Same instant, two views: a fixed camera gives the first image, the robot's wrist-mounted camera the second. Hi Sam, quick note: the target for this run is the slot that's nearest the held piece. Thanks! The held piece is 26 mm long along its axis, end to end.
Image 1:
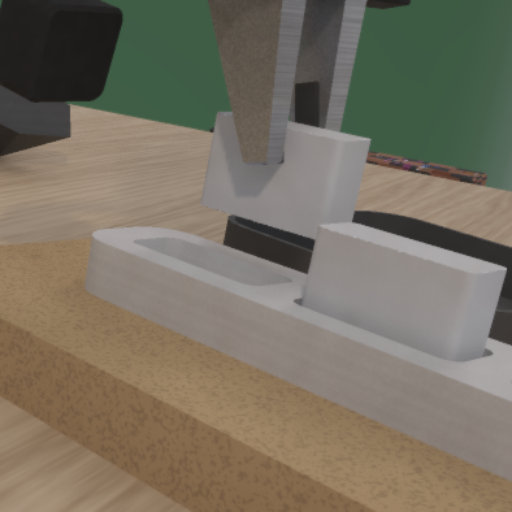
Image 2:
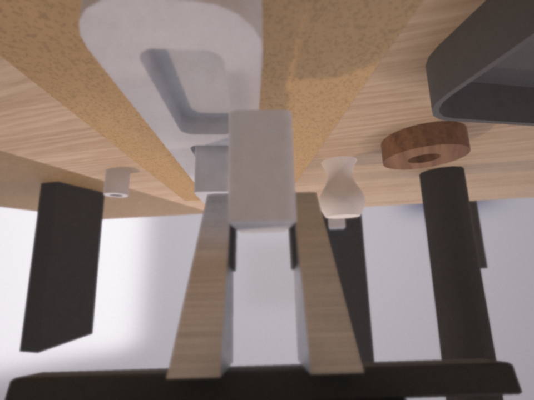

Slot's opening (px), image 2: (197, 103)
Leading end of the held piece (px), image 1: (271, 220)
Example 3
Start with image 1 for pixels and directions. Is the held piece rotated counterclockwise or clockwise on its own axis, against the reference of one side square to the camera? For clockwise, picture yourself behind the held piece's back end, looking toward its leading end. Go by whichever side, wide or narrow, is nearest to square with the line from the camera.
Clockwise
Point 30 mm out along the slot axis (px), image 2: (194, 204)
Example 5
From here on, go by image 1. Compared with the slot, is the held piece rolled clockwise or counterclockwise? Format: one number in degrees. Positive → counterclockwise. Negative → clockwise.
3
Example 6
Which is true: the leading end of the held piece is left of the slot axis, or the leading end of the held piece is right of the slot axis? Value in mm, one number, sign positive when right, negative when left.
13.9
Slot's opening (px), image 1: (210, 260)
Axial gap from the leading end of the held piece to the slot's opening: 10.9 mm
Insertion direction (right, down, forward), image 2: [-0.02, -0.98, 0.18]
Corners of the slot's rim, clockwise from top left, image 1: (127, 240), (174, 236), (298, 281), (251, 287)
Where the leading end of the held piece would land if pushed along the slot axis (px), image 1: (263, 258)
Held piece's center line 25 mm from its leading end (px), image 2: (262, 225)
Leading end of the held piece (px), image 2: (260, 143)
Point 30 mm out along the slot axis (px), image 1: (231, 148)
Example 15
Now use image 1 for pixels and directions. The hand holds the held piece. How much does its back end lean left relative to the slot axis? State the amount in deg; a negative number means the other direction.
0
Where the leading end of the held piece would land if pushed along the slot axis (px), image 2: (260, 109)
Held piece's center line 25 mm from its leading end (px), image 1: (290, 128)
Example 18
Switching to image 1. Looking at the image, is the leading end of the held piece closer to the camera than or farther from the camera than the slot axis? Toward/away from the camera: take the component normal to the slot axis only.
Farther
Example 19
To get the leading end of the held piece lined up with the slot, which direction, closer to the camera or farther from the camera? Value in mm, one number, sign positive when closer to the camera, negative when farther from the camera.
12.7
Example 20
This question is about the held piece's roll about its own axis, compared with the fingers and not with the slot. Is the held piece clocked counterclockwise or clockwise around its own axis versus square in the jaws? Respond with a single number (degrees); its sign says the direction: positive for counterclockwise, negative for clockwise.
0
